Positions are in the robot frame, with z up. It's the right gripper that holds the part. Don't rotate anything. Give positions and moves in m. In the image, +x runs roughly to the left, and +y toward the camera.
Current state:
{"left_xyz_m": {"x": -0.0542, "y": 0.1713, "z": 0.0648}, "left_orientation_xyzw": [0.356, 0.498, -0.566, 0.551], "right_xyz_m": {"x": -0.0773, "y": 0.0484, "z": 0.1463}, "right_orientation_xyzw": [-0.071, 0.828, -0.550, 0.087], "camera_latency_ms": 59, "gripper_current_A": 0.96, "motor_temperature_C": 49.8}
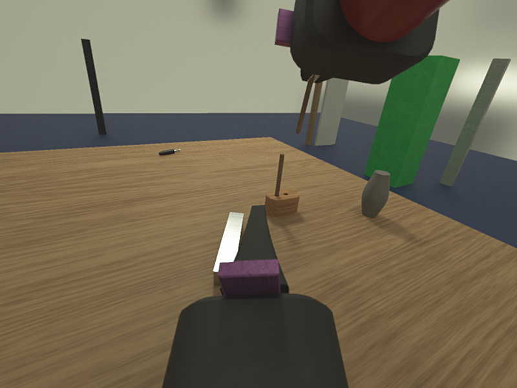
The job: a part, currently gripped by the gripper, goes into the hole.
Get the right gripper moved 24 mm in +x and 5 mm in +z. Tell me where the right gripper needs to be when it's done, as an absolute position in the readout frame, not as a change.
{"x": -0.0533, "y": 0.0484, "z": 0.1513}
